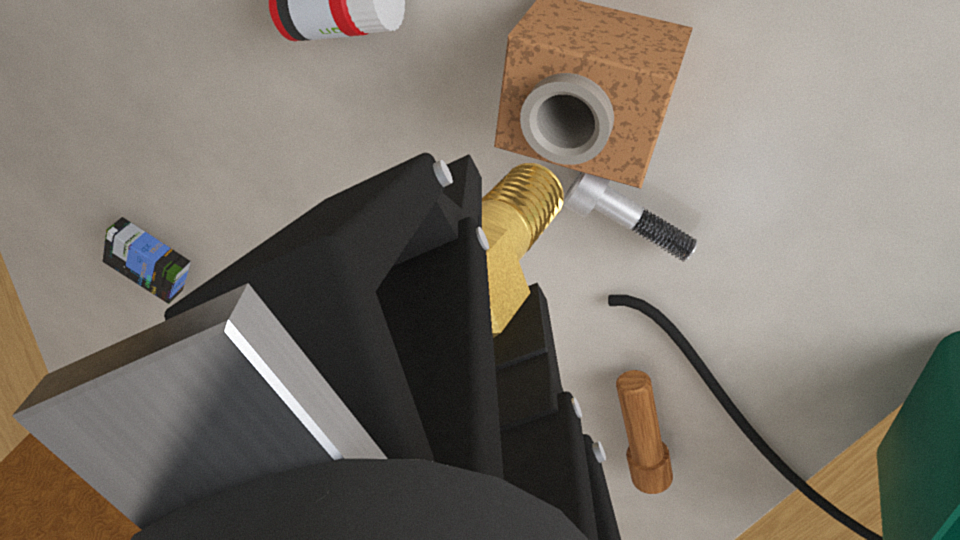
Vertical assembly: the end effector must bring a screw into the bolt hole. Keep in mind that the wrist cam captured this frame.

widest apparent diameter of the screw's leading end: 59 px
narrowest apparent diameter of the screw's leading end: 48 px
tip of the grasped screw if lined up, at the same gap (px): [528, 190]
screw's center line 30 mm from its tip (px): [491, 239]
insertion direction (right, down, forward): [0.34, -0.63, 0.70]
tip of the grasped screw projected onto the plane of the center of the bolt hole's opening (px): [569, 125]
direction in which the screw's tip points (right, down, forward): [0.45, -0.52, 0.72]
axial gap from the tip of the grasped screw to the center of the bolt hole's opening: 42.0 mm
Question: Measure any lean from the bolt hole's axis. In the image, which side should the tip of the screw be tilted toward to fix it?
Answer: Left
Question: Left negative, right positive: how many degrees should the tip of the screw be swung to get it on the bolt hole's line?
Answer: -8°
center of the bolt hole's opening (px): [564, 124]
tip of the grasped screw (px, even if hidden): [534, 191]
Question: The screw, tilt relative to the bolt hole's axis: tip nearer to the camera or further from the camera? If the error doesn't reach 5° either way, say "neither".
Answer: neither
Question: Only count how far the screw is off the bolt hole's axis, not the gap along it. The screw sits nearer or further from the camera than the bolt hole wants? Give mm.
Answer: Nearer, 0.9 mm.
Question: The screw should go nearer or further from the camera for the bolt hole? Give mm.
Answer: Further, 0.9 mm.
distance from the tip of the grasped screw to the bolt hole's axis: 2.0 mm
